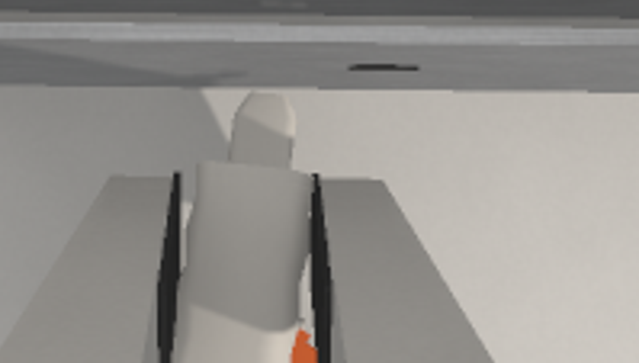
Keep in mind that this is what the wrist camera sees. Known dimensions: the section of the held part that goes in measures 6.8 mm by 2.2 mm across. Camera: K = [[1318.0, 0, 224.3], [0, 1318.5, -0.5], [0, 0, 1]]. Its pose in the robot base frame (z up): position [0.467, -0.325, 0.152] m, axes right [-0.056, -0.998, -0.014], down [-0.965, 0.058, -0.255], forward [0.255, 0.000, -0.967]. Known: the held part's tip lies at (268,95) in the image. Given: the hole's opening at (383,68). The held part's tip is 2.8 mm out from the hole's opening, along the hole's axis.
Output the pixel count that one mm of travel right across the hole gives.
9.4

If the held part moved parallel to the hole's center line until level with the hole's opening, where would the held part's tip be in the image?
(269,69)

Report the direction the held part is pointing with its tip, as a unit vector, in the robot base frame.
[0.97, -0.21, -0.11]

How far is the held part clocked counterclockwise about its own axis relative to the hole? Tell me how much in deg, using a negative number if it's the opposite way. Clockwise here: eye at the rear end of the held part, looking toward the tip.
10

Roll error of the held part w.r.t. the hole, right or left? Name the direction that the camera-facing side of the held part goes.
Left

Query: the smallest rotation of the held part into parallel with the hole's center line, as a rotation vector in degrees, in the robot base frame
[0, -6, 8]

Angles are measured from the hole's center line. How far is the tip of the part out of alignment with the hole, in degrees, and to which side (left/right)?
7 degrees, right

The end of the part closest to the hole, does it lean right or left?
It leans right.
